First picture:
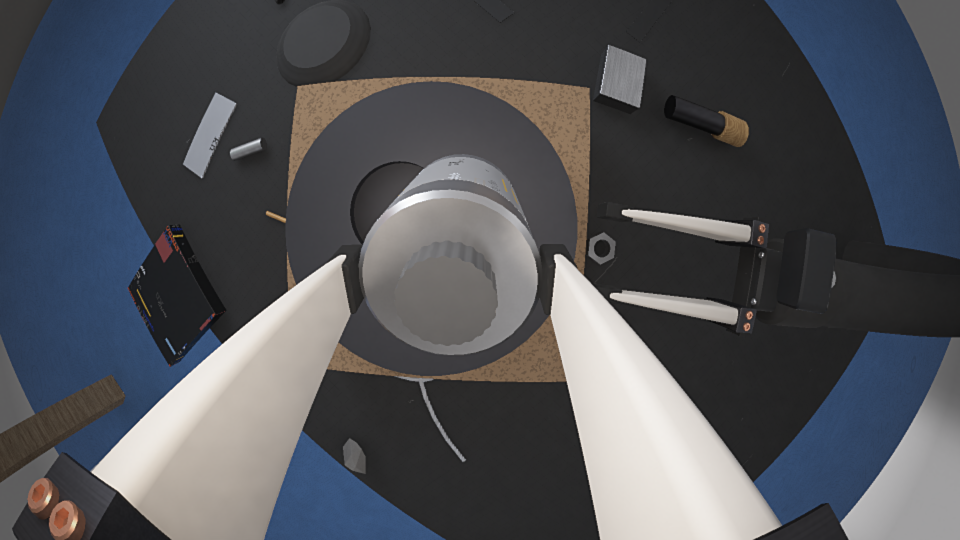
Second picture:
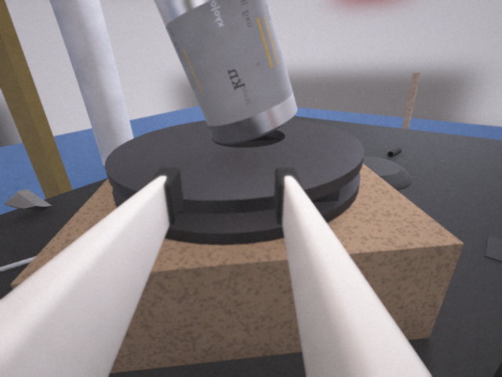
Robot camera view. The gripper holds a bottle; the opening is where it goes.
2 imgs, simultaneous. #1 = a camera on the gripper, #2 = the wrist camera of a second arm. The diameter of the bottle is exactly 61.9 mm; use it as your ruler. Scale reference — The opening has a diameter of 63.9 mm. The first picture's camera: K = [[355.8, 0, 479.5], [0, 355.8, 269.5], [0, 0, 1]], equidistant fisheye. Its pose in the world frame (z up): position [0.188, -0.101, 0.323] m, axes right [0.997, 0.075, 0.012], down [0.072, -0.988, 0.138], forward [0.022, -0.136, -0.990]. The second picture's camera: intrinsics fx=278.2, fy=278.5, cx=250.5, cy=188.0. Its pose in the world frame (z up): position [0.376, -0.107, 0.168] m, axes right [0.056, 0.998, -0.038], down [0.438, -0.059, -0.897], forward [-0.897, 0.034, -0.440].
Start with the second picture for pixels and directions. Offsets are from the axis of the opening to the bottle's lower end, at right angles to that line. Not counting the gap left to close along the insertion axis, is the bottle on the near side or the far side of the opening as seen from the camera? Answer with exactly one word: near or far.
near

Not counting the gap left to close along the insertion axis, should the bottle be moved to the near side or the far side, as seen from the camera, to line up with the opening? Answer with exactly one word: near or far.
far

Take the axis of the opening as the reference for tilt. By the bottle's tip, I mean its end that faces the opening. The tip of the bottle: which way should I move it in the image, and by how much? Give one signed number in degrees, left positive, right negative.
17°

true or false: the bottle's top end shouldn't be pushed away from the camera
false

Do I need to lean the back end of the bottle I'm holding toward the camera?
No.

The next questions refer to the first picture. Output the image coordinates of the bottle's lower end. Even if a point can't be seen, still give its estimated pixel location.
(461, 207)

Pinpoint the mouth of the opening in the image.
(397, 211)

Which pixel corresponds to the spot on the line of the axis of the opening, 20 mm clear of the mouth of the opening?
(389, 210)

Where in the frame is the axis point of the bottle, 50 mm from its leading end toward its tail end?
(456, 238)

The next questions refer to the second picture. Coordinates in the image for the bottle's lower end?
(255, 125)

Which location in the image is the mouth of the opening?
(248, 136)

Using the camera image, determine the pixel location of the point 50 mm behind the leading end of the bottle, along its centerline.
(229, 52)

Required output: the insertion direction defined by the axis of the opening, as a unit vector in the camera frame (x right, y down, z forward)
[0.04, 0.90, 0.44]

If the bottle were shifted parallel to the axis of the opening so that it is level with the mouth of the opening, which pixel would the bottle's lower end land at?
(256, 151)

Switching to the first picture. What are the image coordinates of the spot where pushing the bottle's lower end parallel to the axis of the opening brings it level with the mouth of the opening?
(463, 209)

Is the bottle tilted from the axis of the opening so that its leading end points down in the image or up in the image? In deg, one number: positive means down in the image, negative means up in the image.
-18

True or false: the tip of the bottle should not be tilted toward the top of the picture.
True
